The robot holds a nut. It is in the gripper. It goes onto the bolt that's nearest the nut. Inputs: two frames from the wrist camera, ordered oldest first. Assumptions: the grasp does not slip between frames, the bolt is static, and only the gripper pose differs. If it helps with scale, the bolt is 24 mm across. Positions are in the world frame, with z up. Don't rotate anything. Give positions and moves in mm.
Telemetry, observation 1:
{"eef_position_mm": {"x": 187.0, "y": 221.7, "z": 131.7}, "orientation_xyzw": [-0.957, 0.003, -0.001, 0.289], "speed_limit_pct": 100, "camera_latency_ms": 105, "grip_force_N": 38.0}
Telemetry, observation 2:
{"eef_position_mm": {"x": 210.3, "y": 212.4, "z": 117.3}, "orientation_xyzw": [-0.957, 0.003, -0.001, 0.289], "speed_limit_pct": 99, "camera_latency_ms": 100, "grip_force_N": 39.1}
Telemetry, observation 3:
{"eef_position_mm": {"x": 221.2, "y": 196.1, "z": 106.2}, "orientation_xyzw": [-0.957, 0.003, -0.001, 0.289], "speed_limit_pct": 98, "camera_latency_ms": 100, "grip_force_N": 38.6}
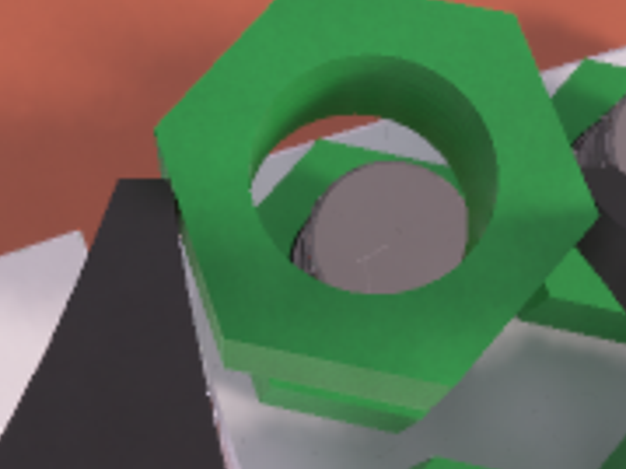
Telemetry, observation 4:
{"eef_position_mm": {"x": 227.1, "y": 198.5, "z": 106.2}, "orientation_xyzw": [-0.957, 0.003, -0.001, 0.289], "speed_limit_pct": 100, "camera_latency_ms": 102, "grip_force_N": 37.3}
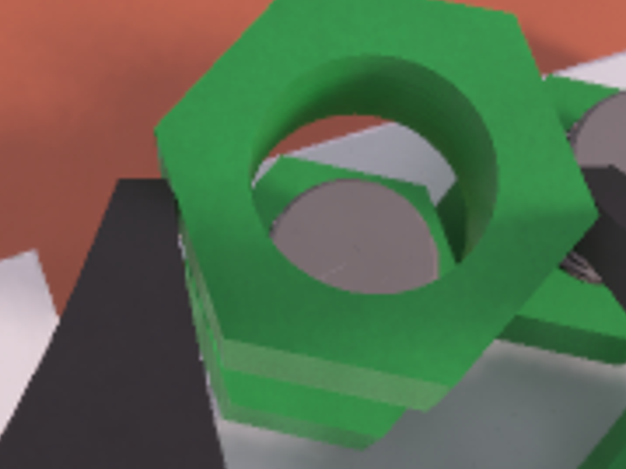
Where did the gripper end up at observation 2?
{"x": 210.3, "y": 212.4, "z": 117.3}
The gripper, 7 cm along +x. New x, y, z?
{"x": 297.1, "y": 198.5, "z": 106.2}
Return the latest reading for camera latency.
102 ms
